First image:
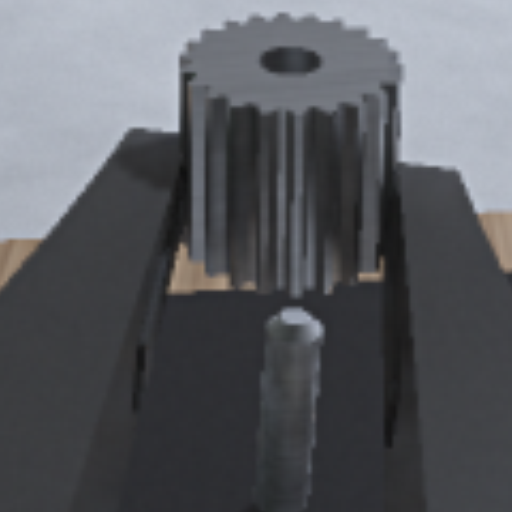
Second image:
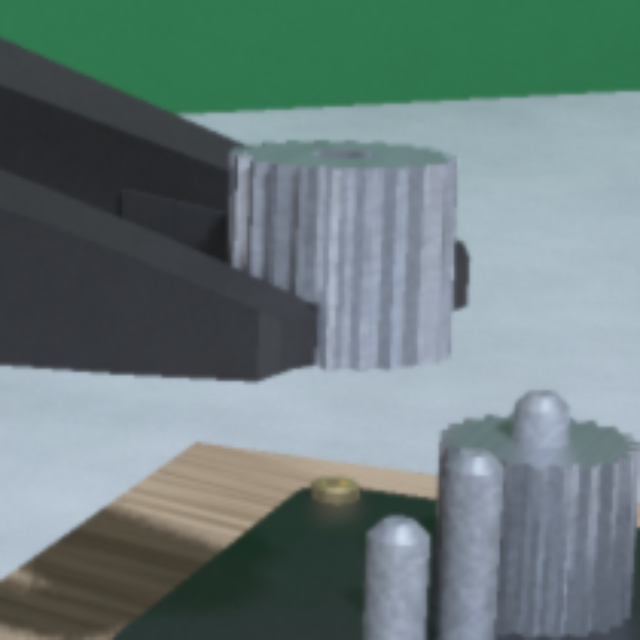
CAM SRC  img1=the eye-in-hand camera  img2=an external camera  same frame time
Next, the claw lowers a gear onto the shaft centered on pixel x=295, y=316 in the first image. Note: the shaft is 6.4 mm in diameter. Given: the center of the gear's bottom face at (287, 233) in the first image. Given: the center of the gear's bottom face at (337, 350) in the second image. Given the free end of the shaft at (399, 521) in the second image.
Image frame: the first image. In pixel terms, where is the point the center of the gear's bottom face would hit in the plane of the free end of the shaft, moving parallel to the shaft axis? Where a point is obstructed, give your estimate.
(277, 364)

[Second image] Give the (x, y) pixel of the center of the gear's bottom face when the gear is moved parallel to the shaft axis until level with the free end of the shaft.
(330, 498)

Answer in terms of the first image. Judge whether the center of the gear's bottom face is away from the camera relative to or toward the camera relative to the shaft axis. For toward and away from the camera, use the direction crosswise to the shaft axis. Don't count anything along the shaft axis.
Toward

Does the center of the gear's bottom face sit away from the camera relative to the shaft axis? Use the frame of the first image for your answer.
No

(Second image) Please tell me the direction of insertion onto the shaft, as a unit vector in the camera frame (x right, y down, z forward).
[-0.01, 0.97, 0.24]

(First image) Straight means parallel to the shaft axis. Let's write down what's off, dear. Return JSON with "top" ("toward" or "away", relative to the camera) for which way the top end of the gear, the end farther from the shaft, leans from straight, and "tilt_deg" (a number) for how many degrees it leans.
{"top": "toward", "tilt_deg": 3}

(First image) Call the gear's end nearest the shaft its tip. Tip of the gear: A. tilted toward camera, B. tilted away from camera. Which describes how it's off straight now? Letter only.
B

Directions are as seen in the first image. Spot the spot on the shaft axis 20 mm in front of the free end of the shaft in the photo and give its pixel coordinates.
(307, 158)

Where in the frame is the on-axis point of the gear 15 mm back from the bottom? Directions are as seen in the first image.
(289, 107)

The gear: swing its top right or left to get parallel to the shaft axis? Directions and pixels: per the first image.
Right

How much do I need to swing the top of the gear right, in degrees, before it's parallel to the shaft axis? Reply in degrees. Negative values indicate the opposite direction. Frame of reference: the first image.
3

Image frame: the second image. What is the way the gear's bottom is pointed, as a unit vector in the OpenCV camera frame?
[-0.01, 0.99, 0.17]

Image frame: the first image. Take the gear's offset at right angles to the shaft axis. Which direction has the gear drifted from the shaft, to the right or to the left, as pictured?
It has drifted to the left.

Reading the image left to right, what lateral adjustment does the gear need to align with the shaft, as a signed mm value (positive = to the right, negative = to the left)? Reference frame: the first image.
+1.6 mm

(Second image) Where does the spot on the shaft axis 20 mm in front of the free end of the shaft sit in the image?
(408, 331)

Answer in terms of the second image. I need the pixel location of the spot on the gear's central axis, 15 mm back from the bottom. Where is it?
(342, 206)
